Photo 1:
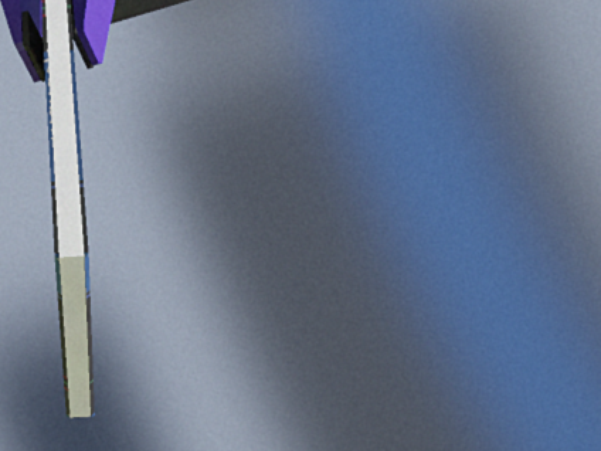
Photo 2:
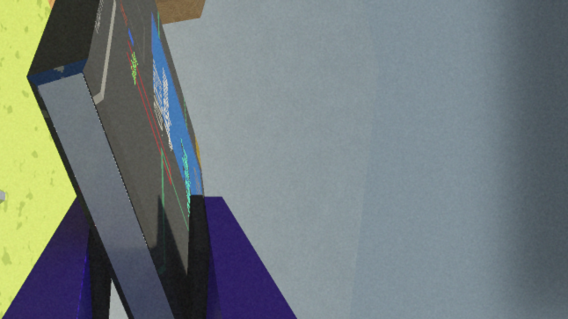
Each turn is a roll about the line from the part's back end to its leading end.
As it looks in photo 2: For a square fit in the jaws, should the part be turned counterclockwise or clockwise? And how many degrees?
17.1° clockwise

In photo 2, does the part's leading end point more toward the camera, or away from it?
away
